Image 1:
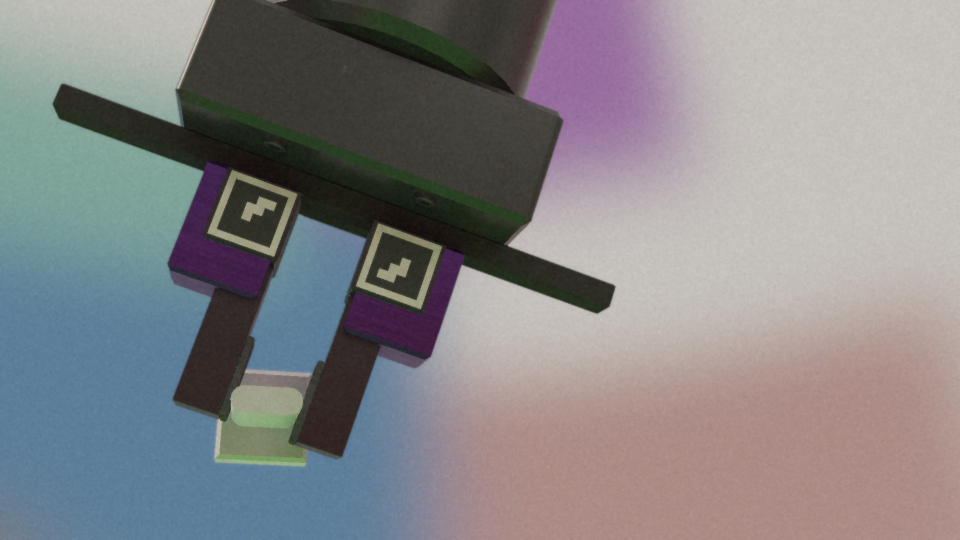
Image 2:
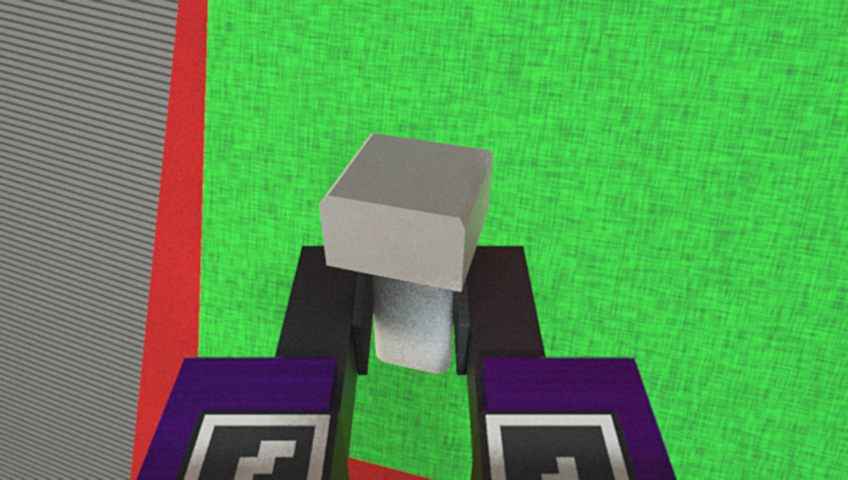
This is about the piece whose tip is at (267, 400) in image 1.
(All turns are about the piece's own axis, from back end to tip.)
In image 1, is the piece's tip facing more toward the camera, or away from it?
Toward
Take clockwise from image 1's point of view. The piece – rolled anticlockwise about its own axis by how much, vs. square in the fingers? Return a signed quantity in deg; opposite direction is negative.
16
